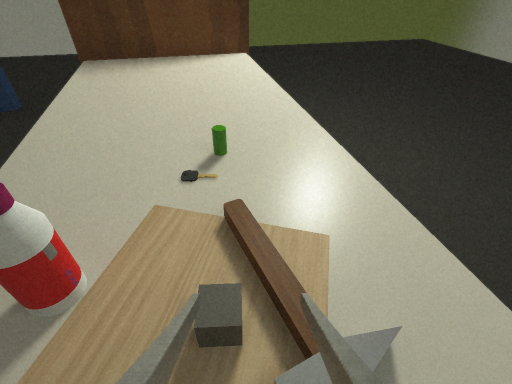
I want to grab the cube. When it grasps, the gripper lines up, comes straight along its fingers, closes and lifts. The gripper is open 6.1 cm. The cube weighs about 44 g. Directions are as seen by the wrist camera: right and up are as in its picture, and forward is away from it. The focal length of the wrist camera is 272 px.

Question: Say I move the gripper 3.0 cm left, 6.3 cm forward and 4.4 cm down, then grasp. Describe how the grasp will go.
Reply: It's held firmly, and lifts cleanly.
